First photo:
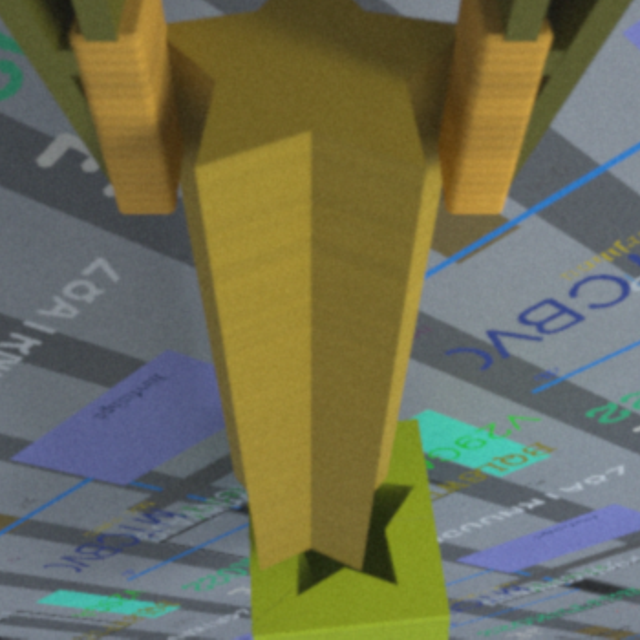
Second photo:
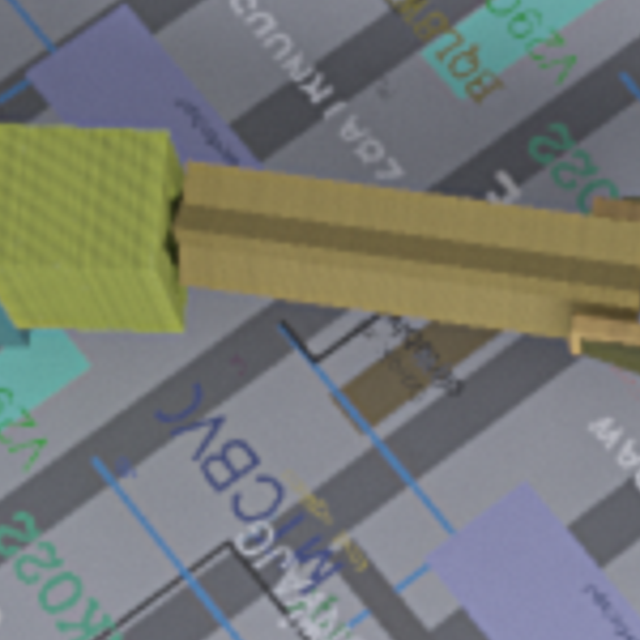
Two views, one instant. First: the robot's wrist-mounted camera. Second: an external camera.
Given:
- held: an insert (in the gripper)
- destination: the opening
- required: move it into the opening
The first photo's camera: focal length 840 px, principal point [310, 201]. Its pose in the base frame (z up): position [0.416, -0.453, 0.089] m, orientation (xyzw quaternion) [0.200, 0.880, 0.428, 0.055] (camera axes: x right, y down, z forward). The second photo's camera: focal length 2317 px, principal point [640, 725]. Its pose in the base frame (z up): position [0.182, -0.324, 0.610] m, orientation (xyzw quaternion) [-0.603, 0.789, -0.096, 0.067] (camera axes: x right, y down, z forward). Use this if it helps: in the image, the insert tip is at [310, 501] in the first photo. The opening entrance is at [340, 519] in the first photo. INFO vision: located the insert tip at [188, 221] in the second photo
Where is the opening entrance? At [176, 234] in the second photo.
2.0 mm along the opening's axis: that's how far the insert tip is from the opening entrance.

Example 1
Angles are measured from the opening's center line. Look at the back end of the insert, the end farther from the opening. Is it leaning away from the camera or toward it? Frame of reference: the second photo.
Toward it
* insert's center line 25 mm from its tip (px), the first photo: [310, 456]

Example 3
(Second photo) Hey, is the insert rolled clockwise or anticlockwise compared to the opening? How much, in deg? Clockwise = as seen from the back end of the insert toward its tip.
4.3° clockwise
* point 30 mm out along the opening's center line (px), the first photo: [327, 467]

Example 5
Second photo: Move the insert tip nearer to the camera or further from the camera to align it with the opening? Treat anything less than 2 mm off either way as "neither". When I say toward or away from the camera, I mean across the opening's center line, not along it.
nearer

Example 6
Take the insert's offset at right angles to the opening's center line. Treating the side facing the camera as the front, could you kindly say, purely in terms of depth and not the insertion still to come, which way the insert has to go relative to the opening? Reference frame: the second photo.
Toward the front
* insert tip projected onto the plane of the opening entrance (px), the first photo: [311, 504]
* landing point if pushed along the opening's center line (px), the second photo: [180, 220]
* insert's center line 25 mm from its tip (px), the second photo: [278, 233]

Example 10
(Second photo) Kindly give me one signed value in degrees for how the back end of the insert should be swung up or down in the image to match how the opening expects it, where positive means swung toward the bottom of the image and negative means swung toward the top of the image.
-5.6°
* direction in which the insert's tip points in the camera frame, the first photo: [0.00, 0.63, 0.78]
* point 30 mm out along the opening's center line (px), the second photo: [286, 238]

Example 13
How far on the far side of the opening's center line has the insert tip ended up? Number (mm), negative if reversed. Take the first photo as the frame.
5.0

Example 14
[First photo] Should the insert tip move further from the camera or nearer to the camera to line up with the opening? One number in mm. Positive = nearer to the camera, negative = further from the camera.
5.0
